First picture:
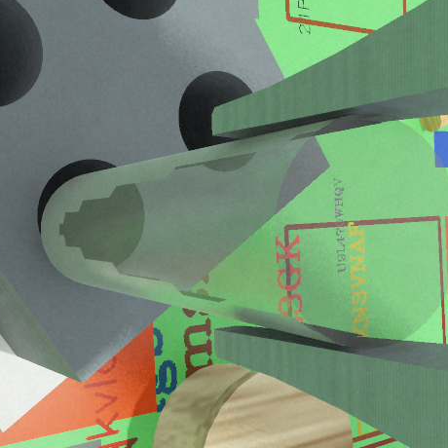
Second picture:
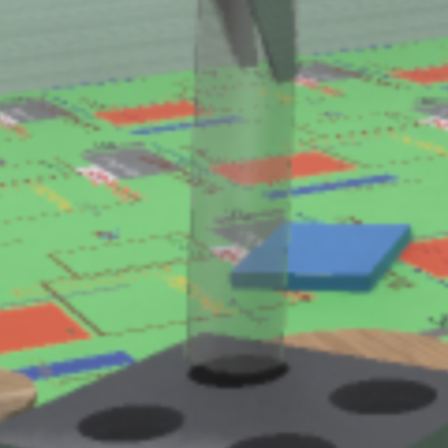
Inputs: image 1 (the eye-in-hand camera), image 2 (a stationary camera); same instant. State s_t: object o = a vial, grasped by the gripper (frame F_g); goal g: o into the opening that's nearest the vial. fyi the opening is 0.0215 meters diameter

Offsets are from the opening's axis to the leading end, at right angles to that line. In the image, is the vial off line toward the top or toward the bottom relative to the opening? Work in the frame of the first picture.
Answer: Toward the bottom
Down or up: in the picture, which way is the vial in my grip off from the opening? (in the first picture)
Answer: down
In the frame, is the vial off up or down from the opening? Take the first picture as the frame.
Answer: down
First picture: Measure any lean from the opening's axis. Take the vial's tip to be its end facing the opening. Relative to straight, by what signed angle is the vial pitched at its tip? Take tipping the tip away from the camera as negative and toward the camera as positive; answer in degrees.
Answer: -7°
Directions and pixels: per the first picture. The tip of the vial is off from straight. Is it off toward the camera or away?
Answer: away
